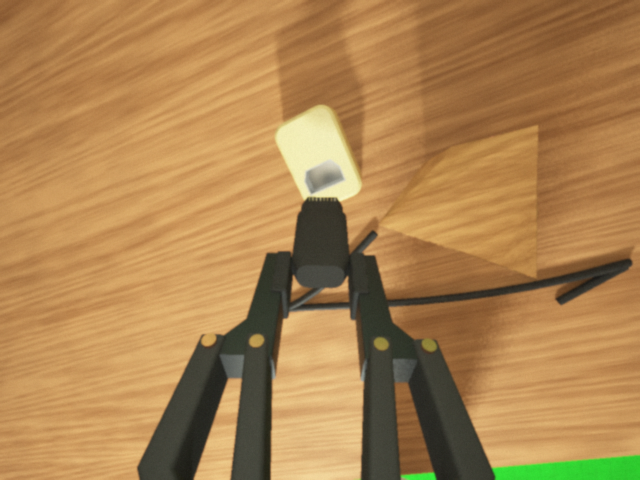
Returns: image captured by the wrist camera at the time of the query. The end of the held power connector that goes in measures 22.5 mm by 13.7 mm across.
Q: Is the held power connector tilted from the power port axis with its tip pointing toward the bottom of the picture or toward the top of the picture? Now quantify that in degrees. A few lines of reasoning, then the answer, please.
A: Tip at (322,207)
50 mm back along its center line: (320,272)
If it were straight, that would be at (306,241)
The difference has a component of 33.1 px toward the bottom of the picture
At about 2.2 px/mm, that's 33.1 / 2.2 = 15.0 mm
Its back end leans asin(15.0 / 50) = 17° that way, so its tip points toward the top of the picture
=> 17° up

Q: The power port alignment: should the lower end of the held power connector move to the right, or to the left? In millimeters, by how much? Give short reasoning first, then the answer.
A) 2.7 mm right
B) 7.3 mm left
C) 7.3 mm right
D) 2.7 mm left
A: Tip at (322,207), power port at (322,176)
Gap along the axis ≈ 25.0 mm
Pushed straight in, it lands at (327,196)
Its miss has a component of 4.4 px to the right
Scale that way ≈ 1.61 px/mm
Offset = 4.4 / 1.61 = 2.7 mm
=> D

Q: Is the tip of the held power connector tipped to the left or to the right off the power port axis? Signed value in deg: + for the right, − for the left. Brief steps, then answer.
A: Tip at (322,207)
50 mm back along its center line: (320,272)
If it were straight, that would be at (306,241)
The difference has a component of 13.0 px to the right
At about 2.41 px/mm, that's 13.0 / 2.41 = 5.4 mm
Its back end leans asin(5.4 / 50) = 6° that way, so its tip points to the left
=> -6

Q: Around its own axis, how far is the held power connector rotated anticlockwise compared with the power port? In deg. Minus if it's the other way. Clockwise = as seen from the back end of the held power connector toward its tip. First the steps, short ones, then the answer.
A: Across its tip, its midline runs from (301,206) to (342,207)
Matched to the power port, that would run from (303,214) to (340,199)
So it's rolled about 27° clockwise
=> -27

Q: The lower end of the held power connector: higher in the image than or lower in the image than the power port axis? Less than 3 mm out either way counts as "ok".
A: Lower

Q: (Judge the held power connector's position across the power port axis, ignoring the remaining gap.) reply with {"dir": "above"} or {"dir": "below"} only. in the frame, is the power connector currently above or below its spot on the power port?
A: {"dir": "below"}
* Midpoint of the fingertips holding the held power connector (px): (320,266)
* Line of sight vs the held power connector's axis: 33°
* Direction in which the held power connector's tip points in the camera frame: [0.02, -0.64, 0.77]
